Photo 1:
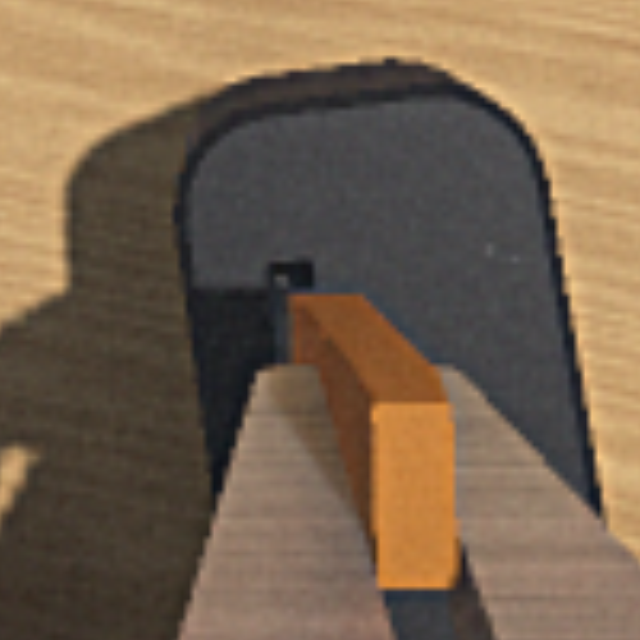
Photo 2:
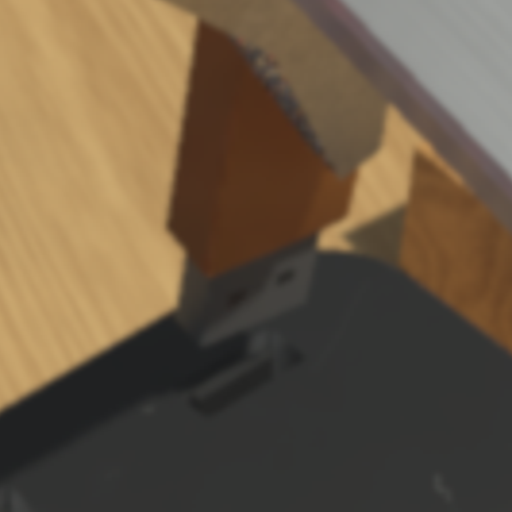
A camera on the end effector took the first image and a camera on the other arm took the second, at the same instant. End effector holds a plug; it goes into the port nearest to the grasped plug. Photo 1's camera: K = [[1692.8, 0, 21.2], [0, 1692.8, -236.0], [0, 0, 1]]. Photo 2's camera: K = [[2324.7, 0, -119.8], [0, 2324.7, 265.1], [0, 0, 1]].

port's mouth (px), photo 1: [297, 321]
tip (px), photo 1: [306, 349]
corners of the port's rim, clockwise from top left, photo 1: [264, 264], [312, 258], [331, 380], [282, 385]
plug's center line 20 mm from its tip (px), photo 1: [342, 398]
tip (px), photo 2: [239, 309]
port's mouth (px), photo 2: [238, 372]
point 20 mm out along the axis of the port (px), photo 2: [248, 221]
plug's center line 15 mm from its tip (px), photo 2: [261, 202]
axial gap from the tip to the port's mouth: 9 mm
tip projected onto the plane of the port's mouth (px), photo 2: [235, 378]
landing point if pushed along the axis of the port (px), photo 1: [301, 328]
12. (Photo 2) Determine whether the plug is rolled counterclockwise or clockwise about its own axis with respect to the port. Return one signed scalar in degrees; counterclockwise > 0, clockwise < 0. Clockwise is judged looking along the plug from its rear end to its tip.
-7
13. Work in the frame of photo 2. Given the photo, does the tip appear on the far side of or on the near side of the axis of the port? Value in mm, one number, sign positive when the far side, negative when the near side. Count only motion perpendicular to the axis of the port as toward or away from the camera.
-1
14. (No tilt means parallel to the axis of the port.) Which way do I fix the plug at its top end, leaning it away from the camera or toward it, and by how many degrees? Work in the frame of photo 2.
Away from the camera, 5°
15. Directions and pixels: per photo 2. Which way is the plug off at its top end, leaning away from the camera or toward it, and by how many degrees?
Toward the camera, 5°
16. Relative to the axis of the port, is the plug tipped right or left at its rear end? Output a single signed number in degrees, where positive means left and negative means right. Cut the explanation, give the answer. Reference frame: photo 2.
-5
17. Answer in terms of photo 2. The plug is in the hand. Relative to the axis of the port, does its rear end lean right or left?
right
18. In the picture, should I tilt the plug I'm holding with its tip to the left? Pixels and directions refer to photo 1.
No
